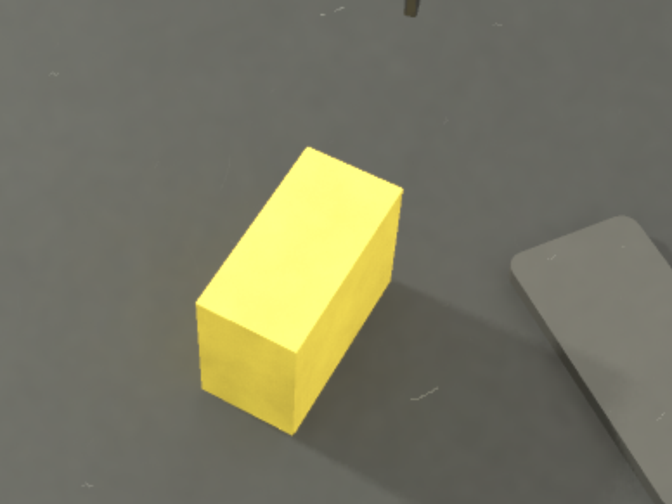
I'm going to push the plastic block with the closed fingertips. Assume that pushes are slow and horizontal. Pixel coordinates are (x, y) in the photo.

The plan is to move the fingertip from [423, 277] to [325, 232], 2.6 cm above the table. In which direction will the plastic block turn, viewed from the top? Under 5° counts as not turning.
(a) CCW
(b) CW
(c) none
a
